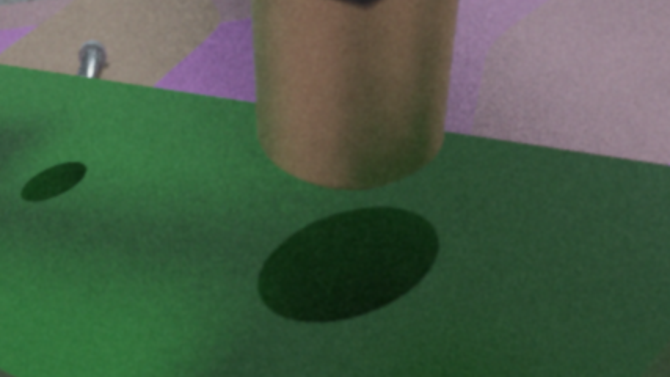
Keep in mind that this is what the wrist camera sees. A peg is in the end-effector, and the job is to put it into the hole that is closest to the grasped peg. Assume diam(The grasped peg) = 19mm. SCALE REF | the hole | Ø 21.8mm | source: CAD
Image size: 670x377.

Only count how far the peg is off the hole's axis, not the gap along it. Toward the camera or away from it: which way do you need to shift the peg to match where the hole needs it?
Away
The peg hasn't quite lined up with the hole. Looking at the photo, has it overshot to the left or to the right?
It has overshot to the right.
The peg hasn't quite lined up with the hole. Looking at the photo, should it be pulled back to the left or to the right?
It should be pulled back to the left.
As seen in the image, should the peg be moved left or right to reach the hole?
Left
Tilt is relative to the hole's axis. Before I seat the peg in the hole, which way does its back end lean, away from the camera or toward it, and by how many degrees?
Toward the camera, by 11.5 degrees.
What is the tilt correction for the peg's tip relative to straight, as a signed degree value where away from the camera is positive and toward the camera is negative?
-11.5°
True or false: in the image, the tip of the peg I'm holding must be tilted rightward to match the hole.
True
